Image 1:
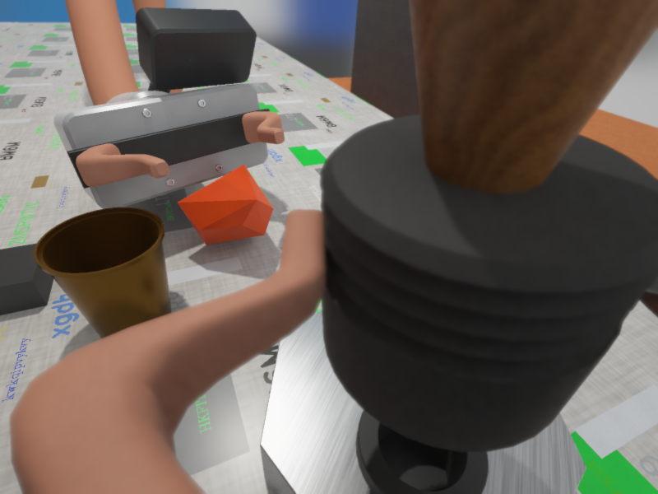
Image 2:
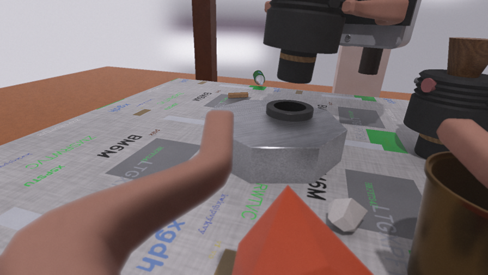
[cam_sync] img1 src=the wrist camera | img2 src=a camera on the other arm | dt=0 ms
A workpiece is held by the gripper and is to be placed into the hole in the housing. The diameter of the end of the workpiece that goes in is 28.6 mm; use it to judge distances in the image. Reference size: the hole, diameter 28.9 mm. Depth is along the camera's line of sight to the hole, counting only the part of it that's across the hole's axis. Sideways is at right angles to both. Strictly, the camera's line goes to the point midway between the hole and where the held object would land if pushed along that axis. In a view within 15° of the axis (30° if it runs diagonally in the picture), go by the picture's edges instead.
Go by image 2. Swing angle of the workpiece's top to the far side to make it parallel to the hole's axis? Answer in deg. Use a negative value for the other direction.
1
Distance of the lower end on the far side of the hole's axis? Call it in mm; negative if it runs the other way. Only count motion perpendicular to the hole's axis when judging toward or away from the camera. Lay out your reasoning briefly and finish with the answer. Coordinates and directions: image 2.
Image 2: lower end at (293, 79), hole at (289, 106)
Image 1: lower end at (423, 383), hole at (421, 440)
Let g be the gap along the axis, d the offset away from image 2's camera, and s the offset to the right in image 2
s ≈ 0.8 mm
In image 2 it looks 22.3 mm out along the axis: 0.95 g + 0.3 d = 22.3
In image 1 it looks -5.8 mm across the axis (right is positive): 0.89 d - 0.46 s = -5.8
Solving: g = 25.4 mm, d = -6.1 mm
So: -6.1
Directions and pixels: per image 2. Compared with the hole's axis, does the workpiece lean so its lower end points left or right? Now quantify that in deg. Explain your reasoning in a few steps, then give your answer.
Lower end at (293, 79)
50 mm back along its center line: (305, 12)
If it were straight, that would be at (300, 12)
The difference has a component of 5.0 px right
At about 1.36 px/mm, that's 5.0 / 1.36 = 3.7 mm
Its top leans asin(3.7 / 50) = 4° that way, so its lower end points left
So: Left, 4°
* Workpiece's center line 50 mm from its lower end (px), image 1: (459, 252)
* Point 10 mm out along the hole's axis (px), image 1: (428, 425)
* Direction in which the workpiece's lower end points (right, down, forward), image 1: [0.02, 0.78, 0.63]
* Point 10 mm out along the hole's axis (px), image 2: (291, 95)
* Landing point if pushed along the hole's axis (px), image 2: (290, 108)
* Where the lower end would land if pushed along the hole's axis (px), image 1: (408, 425)
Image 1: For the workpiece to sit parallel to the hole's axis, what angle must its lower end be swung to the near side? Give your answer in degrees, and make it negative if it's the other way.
3
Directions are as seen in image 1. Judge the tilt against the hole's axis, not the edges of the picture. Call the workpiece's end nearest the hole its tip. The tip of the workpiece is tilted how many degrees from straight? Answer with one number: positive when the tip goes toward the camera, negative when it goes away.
-3°
